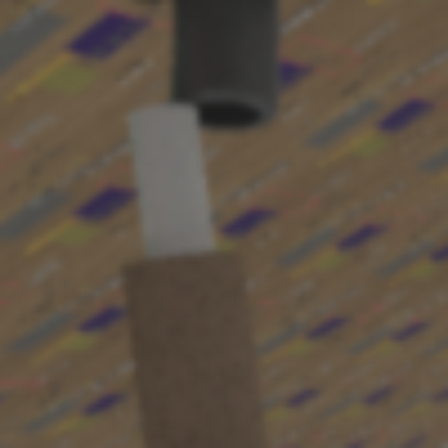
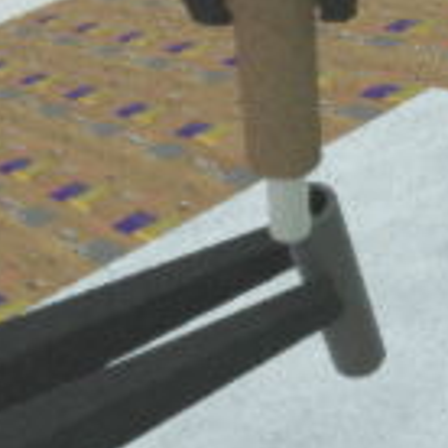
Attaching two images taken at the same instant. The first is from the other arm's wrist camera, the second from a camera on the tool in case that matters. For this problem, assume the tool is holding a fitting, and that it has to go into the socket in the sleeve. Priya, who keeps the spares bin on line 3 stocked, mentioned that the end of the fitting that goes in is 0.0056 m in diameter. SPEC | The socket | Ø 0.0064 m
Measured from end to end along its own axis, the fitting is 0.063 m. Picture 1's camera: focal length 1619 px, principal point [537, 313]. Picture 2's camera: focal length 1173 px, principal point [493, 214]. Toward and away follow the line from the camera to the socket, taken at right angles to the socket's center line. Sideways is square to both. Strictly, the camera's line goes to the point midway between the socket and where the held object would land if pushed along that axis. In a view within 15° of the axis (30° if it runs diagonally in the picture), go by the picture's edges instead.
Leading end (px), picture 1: [161, 111]
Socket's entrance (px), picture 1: [225, 114]
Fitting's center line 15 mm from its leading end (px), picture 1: [185, 287]
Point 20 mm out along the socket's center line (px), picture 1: [223, 340]
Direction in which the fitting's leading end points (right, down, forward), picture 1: [-0.14, -0.99, 0.04]
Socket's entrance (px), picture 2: [306, 203]
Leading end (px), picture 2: [290, 229]
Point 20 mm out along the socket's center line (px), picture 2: [271, 102]
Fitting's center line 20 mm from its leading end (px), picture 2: [281, 112]
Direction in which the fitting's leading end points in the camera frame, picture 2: [-0.05, 0.77, 0.64]
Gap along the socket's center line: 0.7 mm
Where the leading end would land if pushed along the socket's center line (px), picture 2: [291, 233]
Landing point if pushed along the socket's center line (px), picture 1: [162, 103]
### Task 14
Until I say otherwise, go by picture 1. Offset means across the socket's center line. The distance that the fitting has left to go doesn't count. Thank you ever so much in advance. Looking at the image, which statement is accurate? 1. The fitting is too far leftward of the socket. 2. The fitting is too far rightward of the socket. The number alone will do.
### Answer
1
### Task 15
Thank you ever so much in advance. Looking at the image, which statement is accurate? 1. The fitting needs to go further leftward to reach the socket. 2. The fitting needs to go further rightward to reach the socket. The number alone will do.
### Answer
2
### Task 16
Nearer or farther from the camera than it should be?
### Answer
nearer
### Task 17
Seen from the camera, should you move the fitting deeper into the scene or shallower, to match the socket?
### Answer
Deeper
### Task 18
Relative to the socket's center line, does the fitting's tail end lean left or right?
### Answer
Right
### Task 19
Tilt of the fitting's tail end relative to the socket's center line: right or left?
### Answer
Right
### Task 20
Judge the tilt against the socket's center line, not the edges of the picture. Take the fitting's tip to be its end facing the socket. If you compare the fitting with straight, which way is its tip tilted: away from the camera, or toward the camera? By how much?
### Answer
Toward the camera, 10 degrees
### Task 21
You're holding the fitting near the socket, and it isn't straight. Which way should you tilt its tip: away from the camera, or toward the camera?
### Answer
away
